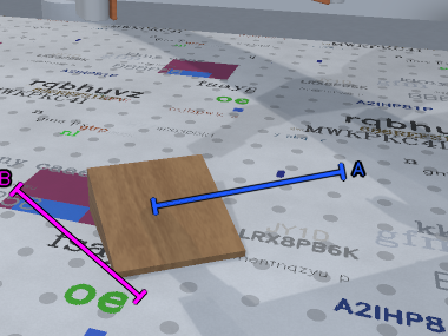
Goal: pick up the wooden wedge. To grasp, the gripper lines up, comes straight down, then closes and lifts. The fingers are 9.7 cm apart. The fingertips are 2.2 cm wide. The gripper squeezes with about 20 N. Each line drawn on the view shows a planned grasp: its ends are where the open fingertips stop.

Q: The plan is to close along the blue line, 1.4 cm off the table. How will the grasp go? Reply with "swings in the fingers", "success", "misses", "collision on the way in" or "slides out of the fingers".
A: collision on the way in
